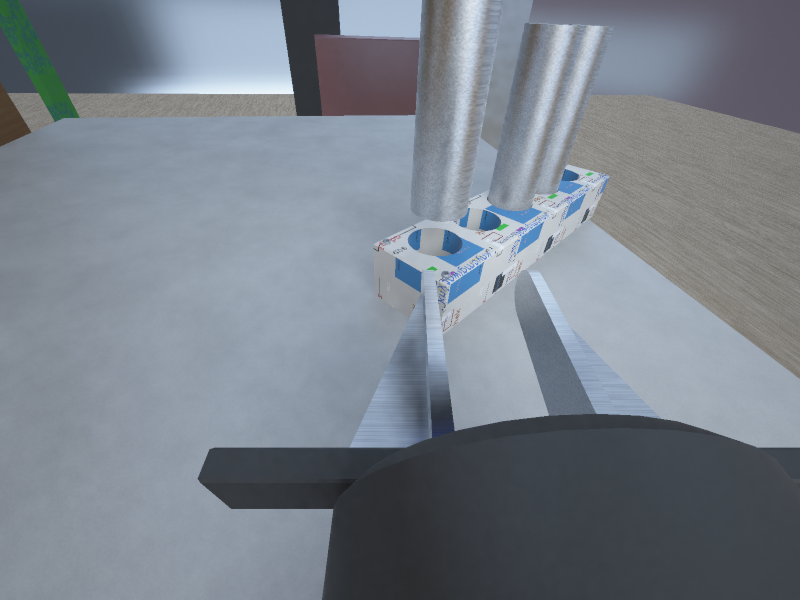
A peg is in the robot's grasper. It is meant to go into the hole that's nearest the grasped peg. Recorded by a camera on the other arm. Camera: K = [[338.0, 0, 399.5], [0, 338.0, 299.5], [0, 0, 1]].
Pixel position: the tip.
[438, 208]
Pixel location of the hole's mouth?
[435, 241]
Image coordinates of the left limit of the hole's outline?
[407, 238]
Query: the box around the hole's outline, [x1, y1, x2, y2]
[407, 227, 462, 256]
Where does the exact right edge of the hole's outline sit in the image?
[462, 243]
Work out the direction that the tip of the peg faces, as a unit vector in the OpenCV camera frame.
[-0.03, 0.76, 0.65]
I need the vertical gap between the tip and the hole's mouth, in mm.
21
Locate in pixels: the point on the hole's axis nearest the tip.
[438, 208]
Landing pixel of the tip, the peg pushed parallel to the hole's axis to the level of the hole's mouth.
[434, 240]
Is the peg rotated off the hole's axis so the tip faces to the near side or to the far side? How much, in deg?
0°
